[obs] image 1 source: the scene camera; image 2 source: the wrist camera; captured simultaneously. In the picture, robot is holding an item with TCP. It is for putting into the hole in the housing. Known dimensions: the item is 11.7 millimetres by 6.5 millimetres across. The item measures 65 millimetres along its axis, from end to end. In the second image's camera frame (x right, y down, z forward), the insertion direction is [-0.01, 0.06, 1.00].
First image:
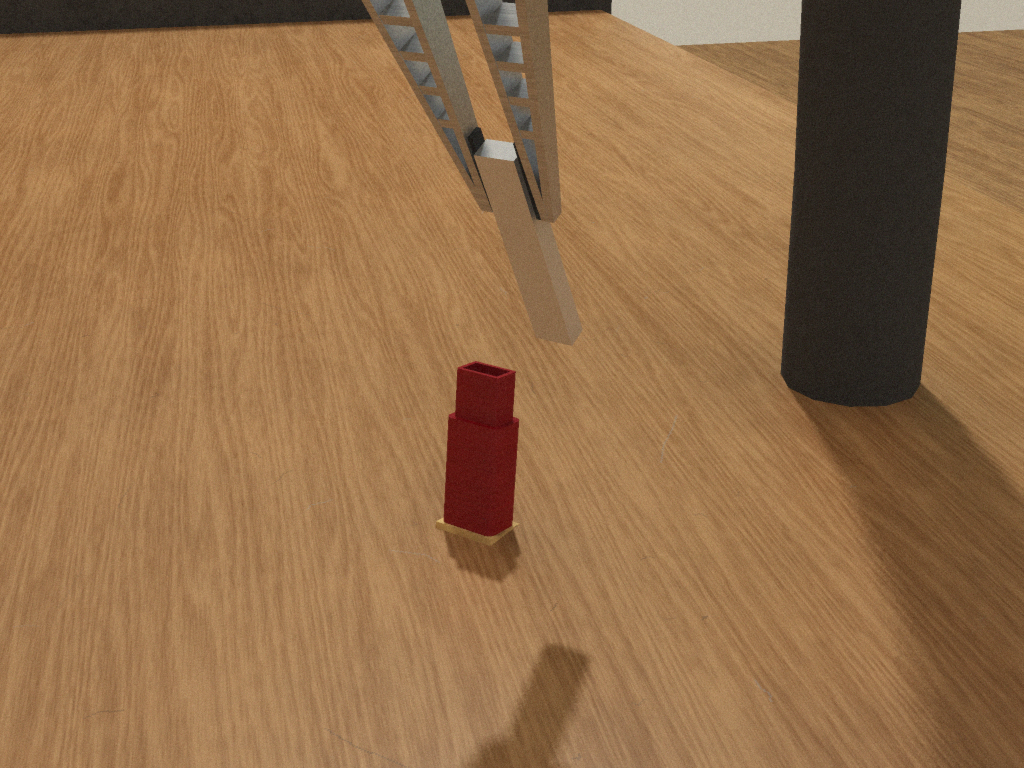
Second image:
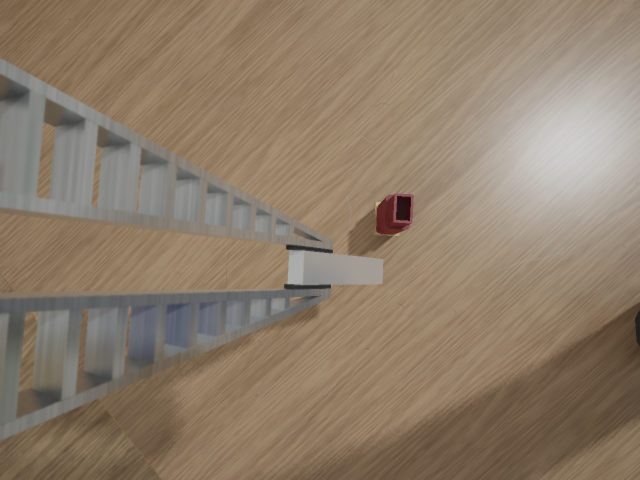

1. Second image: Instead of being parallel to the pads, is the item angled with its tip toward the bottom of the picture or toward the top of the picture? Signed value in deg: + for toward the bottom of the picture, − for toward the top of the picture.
0

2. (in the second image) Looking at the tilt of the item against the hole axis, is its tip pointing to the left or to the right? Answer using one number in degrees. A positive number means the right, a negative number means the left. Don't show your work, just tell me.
33

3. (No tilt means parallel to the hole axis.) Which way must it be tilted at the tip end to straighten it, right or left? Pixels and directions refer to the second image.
left

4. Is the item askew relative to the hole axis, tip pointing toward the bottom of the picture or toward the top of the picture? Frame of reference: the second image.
down

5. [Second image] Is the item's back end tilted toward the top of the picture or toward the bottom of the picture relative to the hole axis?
up

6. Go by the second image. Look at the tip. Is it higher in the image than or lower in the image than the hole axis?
lower

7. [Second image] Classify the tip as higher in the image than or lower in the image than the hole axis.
lower

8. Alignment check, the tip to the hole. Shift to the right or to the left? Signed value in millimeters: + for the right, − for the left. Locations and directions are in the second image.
17.4

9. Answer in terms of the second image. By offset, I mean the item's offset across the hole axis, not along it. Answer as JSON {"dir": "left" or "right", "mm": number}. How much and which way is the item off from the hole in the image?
{"dir": "left", "mm": 17.4}
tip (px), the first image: (559, 333)
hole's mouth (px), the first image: (486, 369)
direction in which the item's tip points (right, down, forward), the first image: [0.25, 0.67, 0.70]
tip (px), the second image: (376, 271)
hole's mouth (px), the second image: (403, 208)
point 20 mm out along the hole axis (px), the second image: (411, 202)
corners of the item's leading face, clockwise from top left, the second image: (371, 258), (383, 259), (382, 284), (369, 283)
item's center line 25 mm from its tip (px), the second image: (351, 270)
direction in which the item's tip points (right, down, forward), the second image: [0.54, 0.08, 0.84]
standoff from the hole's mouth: 21.4 mm
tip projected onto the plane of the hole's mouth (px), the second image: (370, 270)
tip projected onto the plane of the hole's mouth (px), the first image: (554, 406)

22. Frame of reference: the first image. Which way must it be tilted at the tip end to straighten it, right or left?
left

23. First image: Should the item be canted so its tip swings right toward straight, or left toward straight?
Left

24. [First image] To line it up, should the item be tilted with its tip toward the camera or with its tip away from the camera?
Tilt it 29° with its tip toward the camera.
